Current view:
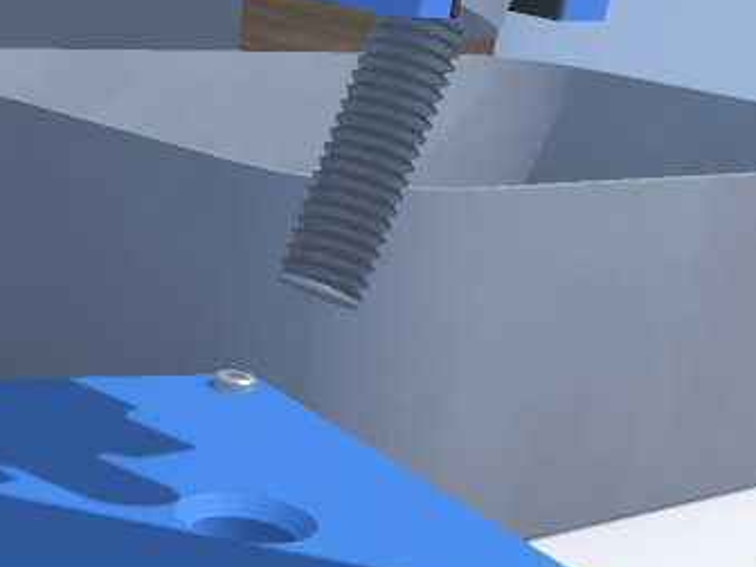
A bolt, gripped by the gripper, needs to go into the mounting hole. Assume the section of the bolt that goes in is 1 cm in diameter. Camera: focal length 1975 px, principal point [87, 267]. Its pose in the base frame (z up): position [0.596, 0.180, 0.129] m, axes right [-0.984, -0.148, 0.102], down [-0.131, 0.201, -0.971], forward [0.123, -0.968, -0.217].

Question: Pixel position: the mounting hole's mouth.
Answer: [245, 517]
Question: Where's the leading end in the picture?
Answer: [316, 293]
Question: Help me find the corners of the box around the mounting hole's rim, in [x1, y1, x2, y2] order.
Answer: [193, 498, 298, 536]
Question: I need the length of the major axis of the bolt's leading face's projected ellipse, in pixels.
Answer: 94
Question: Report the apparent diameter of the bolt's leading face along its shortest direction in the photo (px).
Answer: 7
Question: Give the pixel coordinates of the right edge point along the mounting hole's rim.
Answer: [298, 524]
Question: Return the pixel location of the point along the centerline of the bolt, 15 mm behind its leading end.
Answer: [368, 158]
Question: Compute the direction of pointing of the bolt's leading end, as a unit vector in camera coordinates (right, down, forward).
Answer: [-0.37, 0.93, -0.04]
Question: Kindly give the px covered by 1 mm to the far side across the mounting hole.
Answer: 3.2
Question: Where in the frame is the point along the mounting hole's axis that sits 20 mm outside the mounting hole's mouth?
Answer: [269, 332]
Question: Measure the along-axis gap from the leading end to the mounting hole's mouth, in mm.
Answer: 24.3
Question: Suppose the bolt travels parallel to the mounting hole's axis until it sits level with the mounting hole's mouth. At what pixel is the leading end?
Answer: [286, 516]
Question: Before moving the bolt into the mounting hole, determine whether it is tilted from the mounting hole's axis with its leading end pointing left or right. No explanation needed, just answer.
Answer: left
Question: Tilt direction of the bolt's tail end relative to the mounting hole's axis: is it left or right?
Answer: right
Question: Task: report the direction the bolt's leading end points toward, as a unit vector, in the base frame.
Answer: [0.23, 0.28, -0.93]
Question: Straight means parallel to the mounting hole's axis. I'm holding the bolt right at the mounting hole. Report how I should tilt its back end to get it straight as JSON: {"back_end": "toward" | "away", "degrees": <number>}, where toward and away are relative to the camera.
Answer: {"back_end": "toward", "degrees": 16.8}
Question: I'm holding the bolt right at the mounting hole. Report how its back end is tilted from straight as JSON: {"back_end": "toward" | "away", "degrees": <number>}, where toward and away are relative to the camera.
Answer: {"back_end": "away", "degrees": 16.8}
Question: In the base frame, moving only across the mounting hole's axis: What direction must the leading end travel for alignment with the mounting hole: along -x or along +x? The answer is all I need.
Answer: +x
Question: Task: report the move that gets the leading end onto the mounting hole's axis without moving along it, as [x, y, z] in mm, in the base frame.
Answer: [4.2, 2.0, 0.0]
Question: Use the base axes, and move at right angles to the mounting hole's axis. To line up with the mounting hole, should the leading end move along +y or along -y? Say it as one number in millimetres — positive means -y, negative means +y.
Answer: -2.0
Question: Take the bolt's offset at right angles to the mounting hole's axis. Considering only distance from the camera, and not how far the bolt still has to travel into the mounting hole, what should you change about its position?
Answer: Move it closer to the camera
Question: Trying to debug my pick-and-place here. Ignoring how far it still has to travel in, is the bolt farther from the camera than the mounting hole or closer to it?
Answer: Farther
